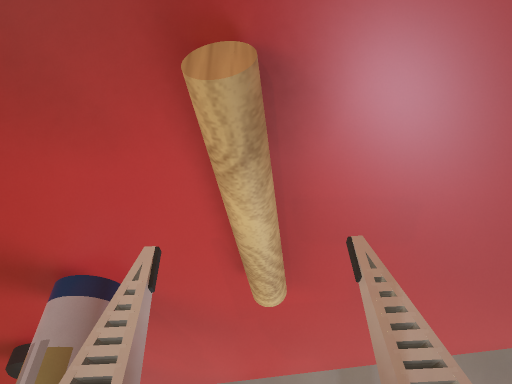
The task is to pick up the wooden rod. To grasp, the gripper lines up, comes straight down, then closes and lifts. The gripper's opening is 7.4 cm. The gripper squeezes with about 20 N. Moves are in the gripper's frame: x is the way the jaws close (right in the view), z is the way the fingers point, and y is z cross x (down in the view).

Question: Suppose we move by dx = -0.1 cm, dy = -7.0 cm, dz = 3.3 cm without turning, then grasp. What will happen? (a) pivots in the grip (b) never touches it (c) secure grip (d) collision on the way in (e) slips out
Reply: b

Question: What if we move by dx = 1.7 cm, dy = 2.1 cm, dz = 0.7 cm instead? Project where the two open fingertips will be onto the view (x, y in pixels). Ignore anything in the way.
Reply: [212, 258] and [373, 250]

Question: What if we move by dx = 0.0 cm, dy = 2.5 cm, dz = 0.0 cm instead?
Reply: [174, 277] and [337, 269]

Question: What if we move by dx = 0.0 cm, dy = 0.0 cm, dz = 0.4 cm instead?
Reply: [162, 240] and [344, 231]
